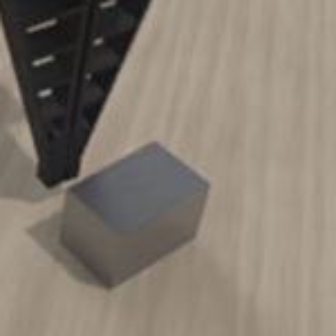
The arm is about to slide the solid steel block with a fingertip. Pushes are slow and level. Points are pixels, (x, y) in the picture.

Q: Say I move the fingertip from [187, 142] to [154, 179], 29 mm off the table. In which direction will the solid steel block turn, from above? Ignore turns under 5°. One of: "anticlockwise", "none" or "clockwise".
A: none
